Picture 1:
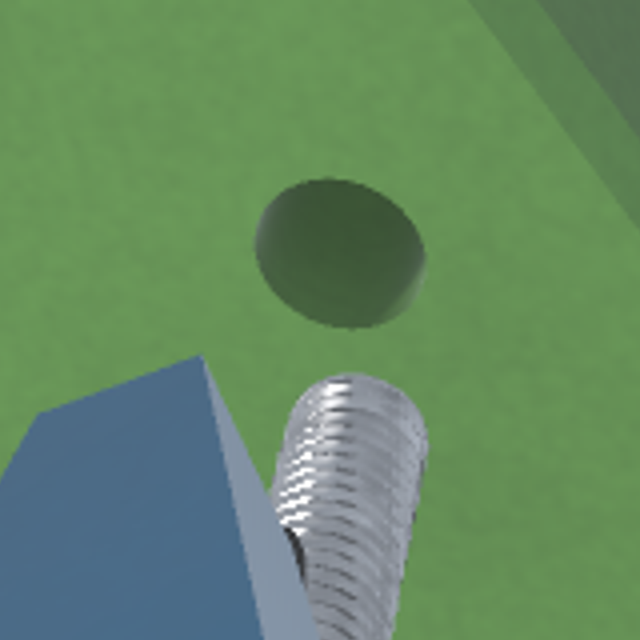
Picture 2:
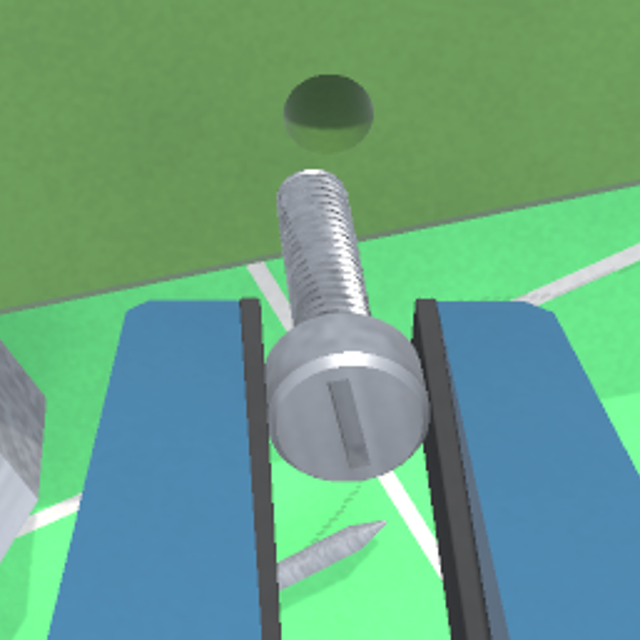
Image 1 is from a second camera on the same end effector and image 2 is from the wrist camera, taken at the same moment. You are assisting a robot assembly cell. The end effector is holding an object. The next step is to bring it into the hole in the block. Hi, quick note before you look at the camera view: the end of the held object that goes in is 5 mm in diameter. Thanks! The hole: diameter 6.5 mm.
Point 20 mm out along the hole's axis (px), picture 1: x=214, y=639
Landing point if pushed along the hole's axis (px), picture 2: x=302, y=136
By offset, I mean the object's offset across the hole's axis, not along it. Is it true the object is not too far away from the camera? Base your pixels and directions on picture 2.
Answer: No
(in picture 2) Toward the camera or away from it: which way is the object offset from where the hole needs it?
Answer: Away
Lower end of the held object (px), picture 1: x=359, y=431
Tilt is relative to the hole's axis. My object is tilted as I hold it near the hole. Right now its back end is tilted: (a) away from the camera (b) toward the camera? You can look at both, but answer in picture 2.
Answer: a
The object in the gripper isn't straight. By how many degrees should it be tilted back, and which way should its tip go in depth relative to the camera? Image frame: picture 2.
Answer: 4°, tip away from the camera
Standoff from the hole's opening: 8.3 mm
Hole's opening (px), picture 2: x=328, y=114
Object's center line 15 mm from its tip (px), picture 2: x=335, y=340
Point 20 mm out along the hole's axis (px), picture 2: x=355, y=272
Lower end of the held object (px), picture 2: x=311, y=197
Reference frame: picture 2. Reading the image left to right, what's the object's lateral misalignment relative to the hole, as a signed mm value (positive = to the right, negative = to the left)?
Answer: -2.1 mm
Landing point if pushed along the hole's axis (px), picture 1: x=401, y=285
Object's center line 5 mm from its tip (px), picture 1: x=337, y=525
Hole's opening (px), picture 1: x=339, y=254
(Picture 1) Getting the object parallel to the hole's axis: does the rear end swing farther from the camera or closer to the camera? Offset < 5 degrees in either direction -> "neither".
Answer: neither
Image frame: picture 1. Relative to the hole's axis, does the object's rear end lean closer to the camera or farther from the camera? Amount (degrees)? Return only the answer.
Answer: 3 degrees closer
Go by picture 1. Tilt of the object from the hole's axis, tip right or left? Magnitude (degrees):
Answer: 2 degrees left
